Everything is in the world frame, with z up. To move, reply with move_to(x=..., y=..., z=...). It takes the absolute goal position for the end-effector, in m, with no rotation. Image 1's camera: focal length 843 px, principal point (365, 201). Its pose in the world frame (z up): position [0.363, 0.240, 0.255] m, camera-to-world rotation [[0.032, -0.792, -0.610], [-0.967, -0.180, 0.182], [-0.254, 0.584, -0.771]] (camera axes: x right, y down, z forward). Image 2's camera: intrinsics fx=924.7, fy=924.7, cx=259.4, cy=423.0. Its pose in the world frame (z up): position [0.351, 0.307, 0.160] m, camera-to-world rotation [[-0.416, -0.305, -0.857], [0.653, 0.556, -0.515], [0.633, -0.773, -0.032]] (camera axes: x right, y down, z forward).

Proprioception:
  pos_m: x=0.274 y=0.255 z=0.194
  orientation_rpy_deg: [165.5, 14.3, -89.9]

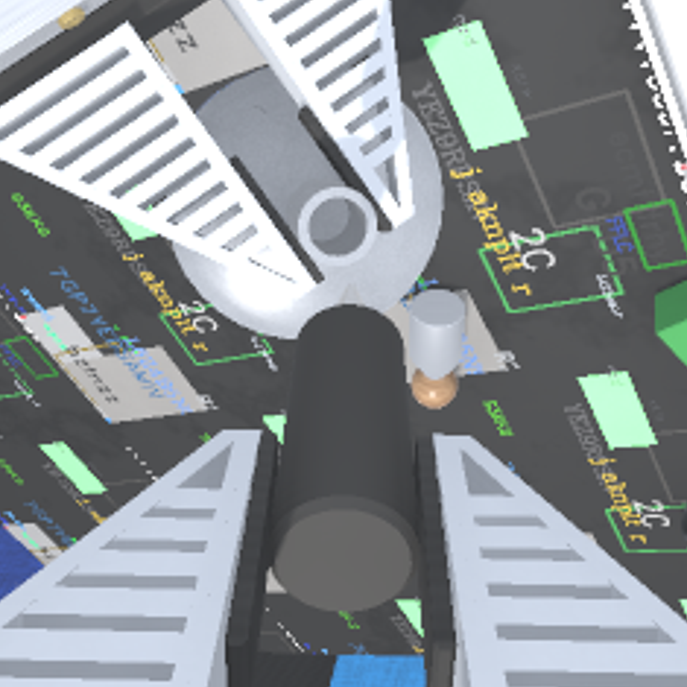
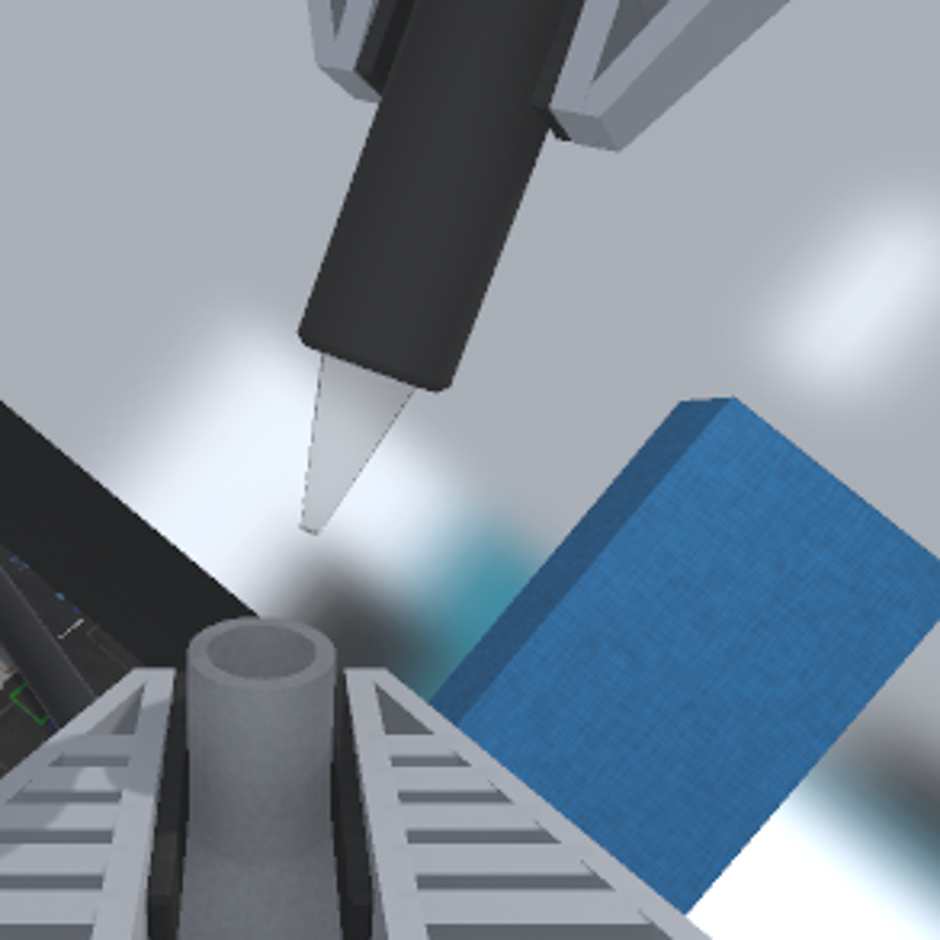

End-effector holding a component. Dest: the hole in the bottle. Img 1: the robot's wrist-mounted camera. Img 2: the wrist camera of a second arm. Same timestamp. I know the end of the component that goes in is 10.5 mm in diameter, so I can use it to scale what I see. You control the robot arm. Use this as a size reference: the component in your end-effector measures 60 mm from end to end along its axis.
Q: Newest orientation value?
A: [165.5, 14.3, -89.9]

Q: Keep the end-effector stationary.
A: move_to(x=0.274, y=0.255, z=0.194)
